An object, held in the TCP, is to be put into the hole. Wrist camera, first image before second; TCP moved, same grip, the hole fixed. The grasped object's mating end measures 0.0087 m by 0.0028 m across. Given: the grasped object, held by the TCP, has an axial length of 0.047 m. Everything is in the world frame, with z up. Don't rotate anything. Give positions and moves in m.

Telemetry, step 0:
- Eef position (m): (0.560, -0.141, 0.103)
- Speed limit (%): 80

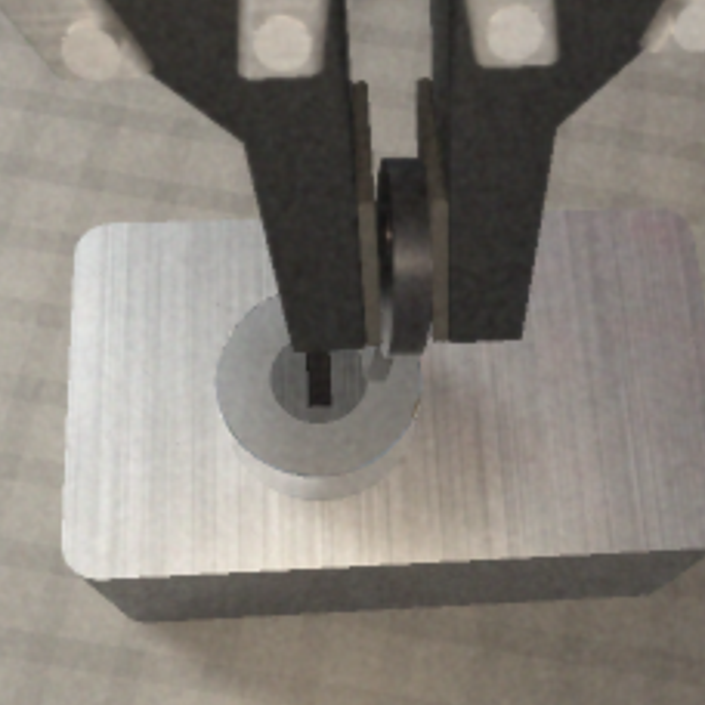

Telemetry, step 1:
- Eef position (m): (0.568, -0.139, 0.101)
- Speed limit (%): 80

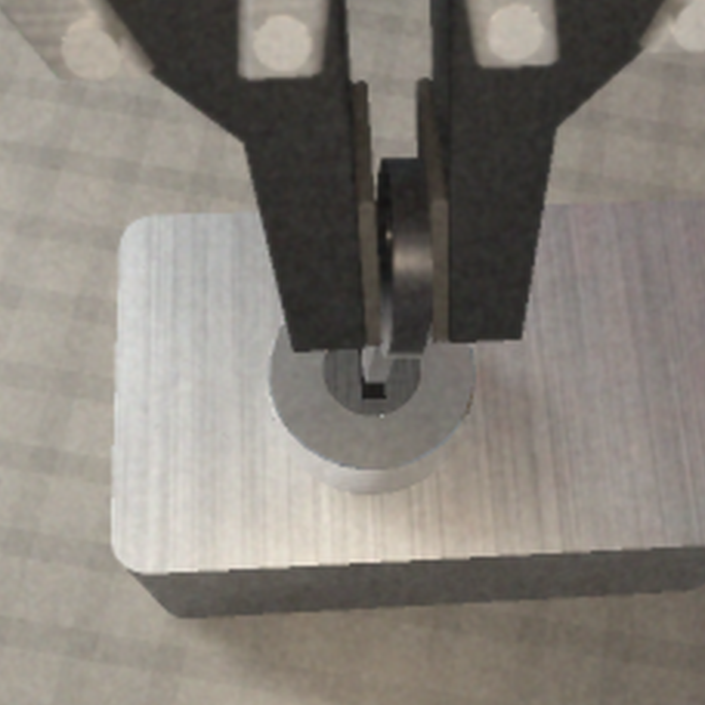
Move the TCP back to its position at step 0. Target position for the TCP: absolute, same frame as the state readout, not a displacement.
(0.560, -0.141, 0.103)
